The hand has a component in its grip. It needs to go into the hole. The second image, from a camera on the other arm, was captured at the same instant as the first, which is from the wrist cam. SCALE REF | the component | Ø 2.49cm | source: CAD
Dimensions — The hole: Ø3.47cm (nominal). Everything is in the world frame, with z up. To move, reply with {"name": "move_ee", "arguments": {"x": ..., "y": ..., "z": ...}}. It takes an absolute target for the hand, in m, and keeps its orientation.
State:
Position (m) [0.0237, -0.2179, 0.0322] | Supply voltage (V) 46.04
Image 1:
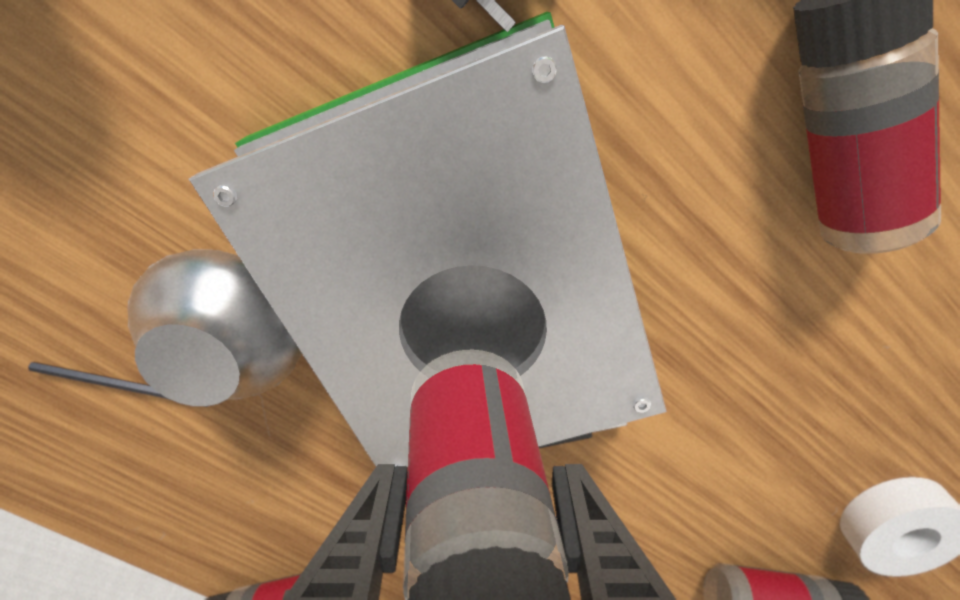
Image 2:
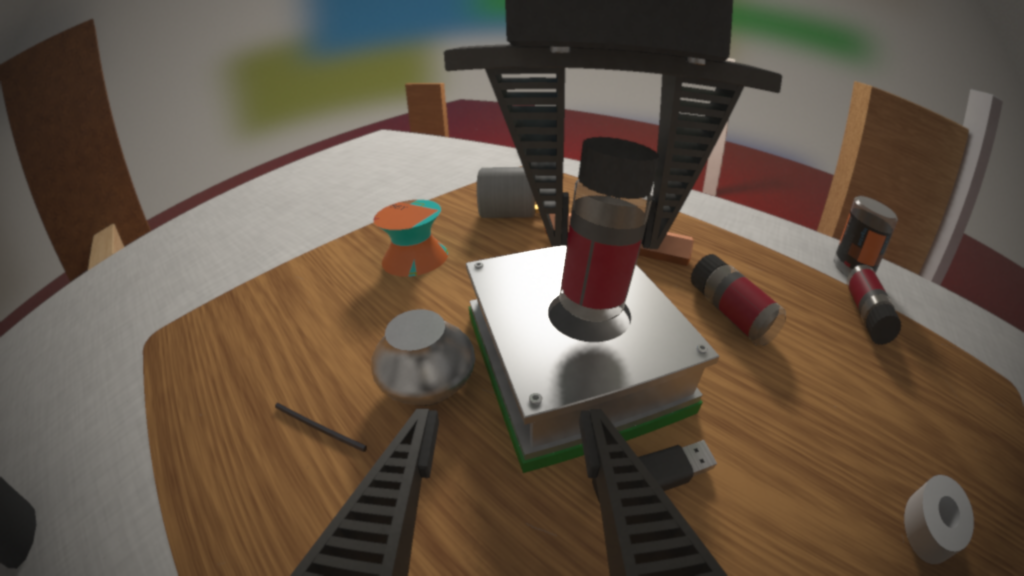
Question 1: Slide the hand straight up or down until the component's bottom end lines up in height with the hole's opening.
{"name": "move_ee", "arguments": {"x": 0.0237, "y": -0.2179, "z": 0.0208}}
